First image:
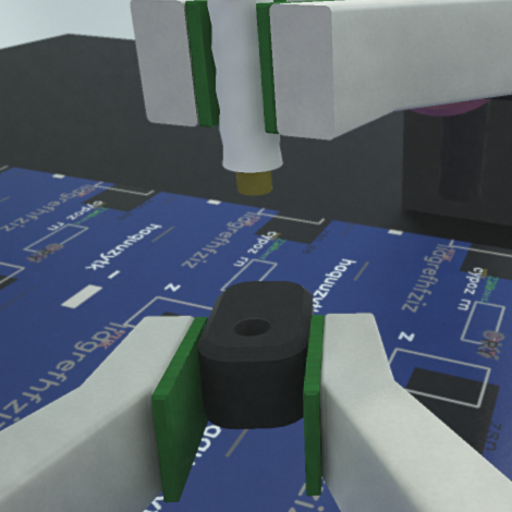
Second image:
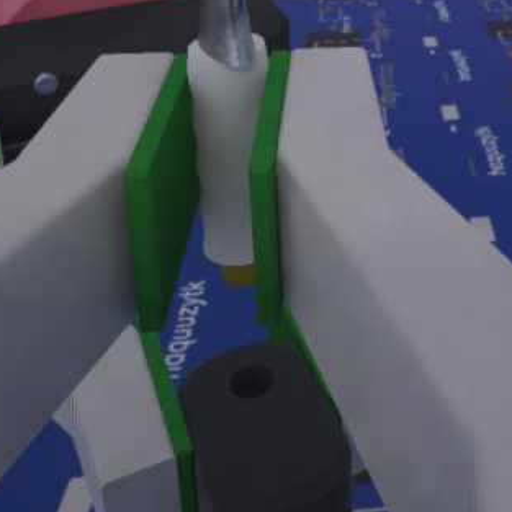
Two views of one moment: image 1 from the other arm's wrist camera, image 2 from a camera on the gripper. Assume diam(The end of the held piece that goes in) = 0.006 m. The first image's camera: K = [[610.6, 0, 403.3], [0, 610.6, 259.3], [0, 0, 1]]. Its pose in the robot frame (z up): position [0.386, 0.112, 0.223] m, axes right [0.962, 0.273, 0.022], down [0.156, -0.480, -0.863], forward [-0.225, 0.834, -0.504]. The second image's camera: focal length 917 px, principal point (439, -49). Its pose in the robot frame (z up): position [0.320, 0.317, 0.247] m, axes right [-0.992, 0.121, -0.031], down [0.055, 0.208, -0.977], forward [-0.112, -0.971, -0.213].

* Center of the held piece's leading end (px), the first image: (255, 190)
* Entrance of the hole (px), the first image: (252, 326)
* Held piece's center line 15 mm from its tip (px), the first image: (248, 105)
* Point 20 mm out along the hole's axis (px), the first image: (244, 224)
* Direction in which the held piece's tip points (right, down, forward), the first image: [-0.03, 0.90, 0.43]
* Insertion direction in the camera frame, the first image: [-0.03, 0.92, 0.38]
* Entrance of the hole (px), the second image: (251, 380)
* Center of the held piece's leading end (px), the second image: (244, 273)
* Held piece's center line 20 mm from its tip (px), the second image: (234, 142)
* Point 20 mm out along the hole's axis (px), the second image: (243, 271)
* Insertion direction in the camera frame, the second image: [-0.01, 0.94, 0.34]
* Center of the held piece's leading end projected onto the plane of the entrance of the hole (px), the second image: (254, 410)
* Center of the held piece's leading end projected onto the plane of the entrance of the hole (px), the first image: (262, 311)
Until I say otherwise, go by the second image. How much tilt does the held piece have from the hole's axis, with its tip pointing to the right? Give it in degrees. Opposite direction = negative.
0
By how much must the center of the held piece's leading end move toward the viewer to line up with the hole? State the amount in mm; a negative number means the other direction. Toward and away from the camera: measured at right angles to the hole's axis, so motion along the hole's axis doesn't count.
-6.0
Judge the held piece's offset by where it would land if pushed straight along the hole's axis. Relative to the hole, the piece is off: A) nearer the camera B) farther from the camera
A
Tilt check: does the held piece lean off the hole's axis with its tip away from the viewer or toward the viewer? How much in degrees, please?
3° toward
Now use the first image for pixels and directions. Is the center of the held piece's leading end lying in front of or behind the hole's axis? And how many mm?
5.6 mm behind
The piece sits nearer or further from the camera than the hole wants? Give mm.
Further, 5.6 mm.
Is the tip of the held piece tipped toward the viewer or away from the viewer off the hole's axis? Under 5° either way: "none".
none
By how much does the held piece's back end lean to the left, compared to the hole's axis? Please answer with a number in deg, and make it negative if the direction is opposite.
1
